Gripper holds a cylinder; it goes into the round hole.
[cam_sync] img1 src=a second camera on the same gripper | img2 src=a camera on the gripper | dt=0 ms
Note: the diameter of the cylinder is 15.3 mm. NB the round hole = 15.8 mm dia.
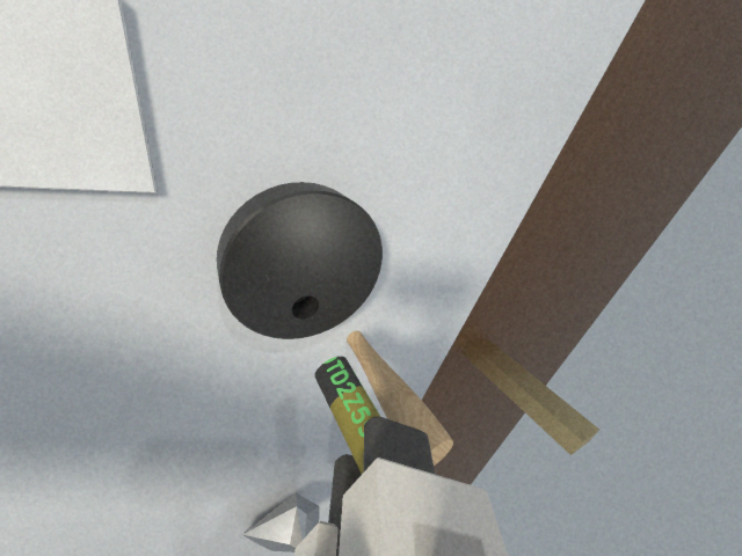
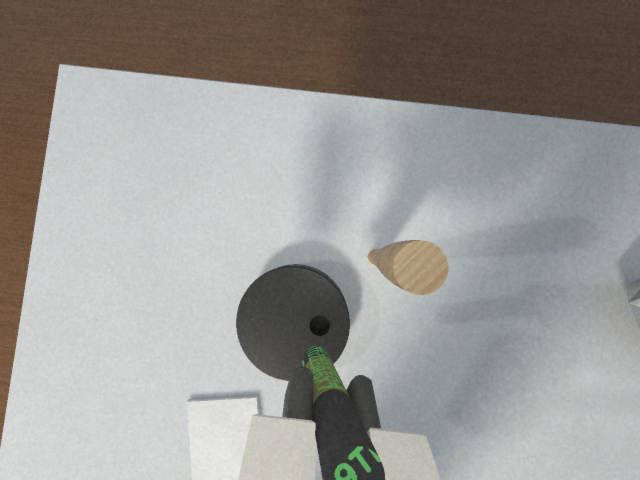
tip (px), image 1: [331, 368]
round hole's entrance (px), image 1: [305, 307]
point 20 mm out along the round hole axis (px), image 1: [317, 329]
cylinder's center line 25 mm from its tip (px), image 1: [359, 421]
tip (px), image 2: [316, 360]
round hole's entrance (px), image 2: [319, 325]
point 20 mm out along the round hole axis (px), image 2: [318, 335]
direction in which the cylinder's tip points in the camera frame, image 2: [-0.14, 0.12, 0.98]
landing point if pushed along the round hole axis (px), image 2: [319, 330]
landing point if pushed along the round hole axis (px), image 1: [299, 307]
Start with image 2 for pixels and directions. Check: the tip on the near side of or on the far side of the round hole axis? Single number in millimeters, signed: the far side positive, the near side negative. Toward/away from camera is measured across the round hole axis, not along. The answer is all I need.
3.8
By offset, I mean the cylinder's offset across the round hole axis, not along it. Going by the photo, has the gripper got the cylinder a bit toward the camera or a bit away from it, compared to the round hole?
A bit away from the camera, 3.8 mm.
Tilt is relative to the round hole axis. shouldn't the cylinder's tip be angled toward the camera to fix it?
yes
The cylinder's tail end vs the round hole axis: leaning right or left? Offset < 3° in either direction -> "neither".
right
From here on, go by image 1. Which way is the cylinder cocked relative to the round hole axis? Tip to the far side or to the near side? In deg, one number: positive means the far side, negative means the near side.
-11
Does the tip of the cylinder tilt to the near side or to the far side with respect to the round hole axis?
near side
